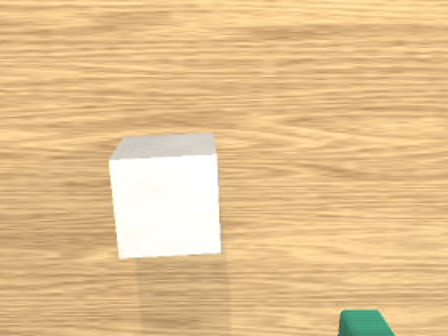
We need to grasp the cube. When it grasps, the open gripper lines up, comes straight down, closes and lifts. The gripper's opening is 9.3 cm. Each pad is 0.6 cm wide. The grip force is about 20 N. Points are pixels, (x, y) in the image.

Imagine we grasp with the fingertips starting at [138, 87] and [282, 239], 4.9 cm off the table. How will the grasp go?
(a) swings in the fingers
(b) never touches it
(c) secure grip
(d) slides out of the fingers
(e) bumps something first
b
